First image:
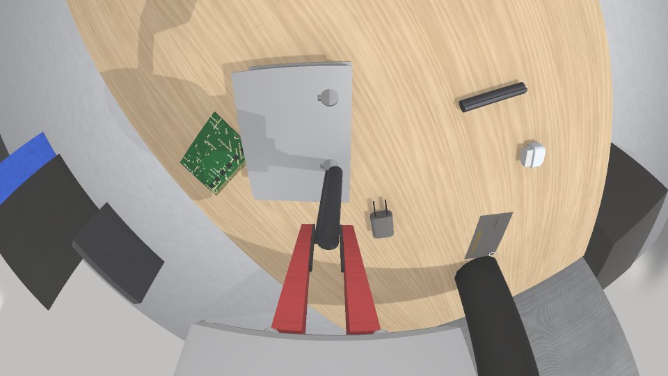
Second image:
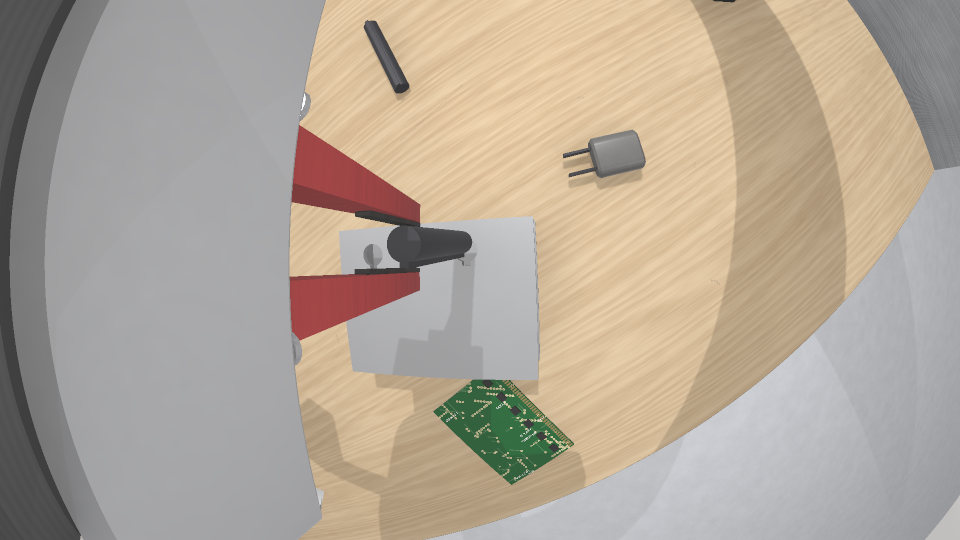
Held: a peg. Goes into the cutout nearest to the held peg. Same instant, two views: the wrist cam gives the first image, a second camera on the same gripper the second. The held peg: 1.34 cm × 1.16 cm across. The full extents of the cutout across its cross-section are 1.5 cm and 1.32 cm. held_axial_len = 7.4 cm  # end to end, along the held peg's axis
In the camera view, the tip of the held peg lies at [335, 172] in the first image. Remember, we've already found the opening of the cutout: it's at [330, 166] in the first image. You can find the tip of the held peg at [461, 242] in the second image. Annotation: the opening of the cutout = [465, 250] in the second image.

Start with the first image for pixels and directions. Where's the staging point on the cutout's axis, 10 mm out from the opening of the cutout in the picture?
[329, 172]
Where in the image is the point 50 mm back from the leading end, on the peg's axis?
[330, 214]
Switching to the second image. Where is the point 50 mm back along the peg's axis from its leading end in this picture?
[428, 243]
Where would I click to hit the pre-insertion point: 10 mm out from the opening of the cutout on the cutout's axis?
[461, 250]
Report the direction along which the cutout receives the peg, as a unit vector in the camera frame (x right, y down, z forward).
[0.18, -0.07, 0.98]
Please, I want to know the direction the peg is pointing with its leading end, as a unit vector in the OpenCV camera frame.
[0.18, -0.07, 0.98]
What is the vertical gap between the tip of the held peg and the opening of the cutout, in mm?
9.3 mm
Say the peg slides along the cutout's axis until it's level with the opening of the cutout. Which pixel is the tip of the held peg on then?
[465, 242]
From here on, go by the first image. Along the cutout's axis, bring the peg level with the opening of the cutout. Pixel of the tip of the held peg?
[335, 166]
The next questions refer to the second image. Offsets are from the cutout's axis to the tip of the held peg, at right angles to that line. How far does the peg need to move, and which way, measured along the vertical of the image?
4.3 mm toward the bottom
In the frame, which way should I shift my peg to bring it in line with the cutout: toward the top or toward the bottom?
bottom
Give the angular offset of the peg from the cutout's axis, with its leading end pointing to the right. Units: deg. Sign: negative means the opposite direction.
0.0
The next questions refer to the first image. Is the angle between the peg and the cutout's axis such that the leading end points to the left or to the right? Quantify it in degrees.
0.0°
